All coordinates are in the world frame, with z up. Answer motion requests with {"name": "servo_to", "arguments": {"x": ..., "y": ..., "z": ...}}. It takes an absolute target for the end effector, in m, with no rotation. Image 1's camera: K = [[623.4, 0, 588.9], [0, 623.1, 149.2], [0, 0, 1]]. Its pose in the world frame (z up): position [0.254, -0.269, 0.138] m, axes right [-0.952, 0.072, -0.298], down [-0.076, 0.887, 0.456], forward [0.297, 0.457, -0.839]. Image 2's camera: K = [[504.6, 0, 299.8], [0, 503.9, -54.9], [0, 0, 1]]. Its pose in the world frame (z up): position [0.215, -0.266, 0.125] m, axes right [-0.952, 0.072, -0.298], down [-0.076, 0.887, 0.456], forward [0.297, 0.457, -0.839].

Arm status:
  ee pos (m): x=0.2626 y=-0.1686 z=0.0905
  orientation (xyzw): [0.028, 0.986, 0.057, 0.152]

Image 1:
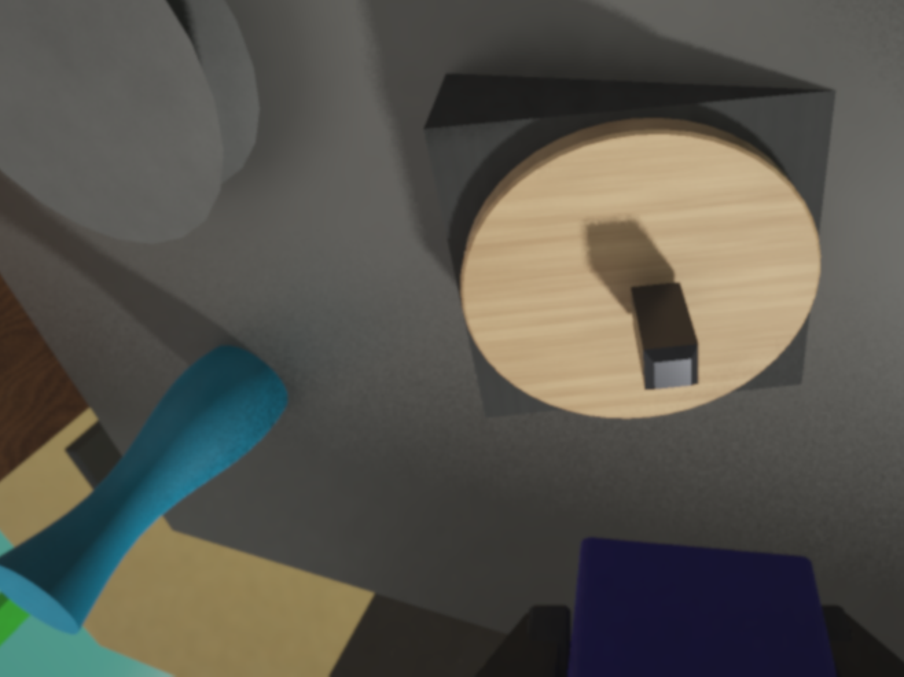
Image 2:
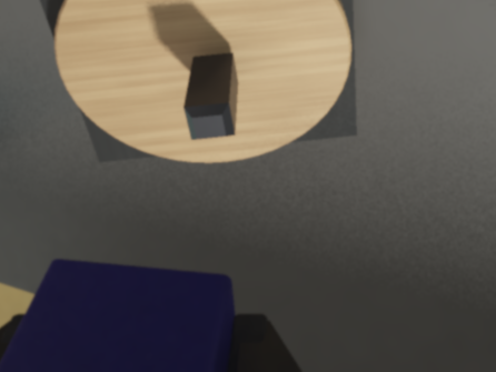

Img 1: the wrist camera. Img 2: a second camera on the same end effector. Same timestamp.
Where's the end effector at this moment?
x=0.2626 y=-0.1686 z=0.0905
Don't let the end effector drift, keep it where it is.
{"name": "servo_to", "arguments": {"x": 0.2626, "y": -0.1686, "z": 0.0905}}
